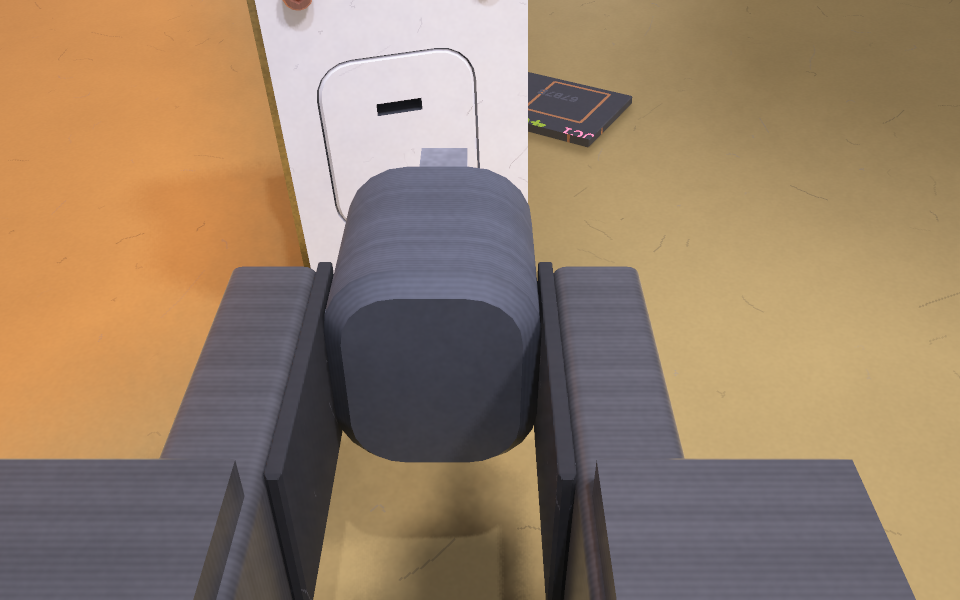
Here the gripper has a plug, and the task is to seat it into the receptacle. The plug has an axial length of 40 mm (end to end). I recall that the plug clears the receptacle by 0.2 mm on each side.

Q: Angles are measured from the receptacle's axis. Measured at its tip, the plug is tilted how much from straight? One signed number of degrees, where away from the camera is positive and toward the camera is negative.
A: +6°
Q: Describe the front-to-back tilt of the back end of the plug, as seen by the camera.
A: Leaning toward the camera
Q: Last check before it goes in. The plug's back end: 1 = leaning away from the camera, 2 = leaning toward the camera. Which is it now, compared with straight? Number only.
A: 2
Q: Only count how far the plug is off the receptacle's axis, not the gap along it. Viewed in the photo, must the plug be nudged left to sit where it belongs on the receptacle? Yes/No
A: Yes
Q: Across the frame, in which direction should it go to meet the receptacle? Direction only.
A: left
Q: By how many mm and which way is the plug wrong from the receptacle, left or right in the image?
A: 3.3 mm right
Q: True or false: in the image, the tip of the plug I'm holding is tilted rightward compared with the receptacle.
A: True
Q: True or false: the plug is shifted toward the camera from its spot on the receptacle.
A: False
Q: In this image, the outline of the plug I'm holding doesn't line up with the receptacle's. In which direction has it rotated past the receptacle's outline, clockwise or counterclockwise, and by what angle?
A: Clockwise, 2°.
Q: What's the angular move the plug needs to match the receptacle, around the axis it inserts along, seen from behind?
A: 2 degrees counterclockwise
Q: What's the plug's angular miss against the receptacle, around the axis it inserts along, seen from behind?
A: 2 degrees clockwise
